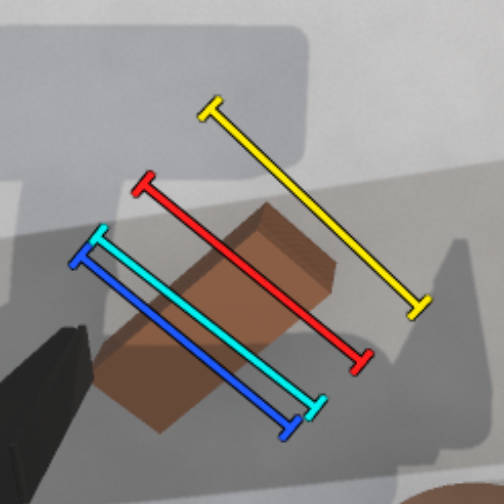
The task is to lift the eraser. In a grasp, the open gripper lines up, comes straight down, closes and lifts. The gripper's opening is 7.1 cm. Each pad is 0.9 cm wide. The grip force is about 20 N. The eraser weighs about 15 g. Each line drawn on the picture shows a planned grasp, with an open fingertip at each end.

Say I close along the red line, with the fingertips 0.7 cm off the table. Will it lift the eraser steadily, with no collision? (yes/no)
yes
